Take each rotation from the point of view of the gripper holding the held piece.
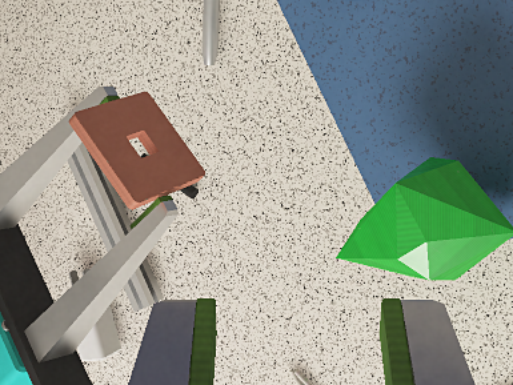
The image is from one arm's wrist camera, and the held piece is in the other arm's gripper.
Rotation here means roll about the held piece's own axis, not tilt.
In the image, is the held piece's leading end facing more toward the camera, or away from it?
toward

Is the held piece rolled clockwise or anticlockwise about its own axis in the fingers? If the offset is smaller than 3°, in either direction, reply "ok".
clockwise

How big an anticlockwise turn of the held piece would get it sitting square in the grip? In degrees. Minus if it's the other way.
11
